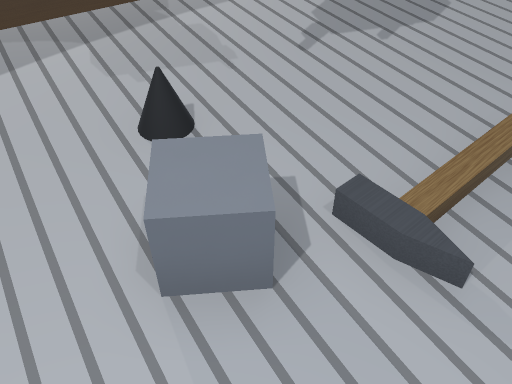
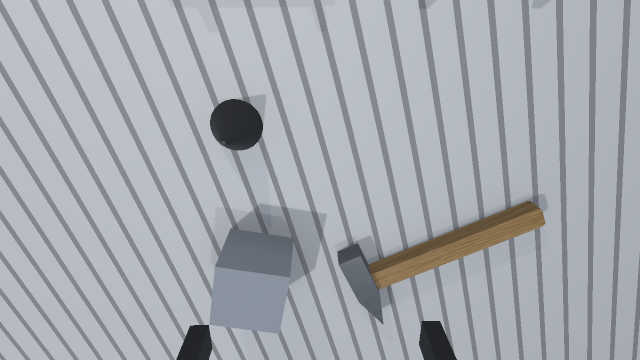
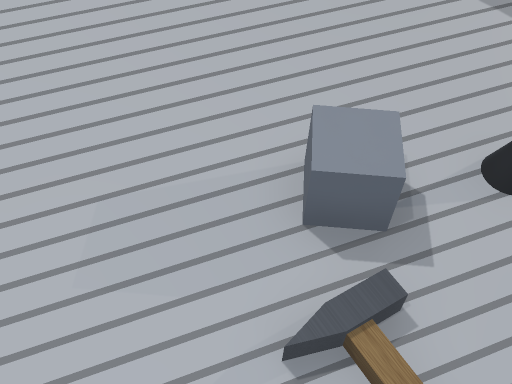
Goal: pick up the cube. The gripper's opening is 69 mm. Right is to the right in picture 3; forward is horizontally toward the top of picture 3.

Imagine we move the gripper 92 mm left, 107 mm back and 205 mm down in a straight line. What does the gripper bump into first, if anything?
The hammer
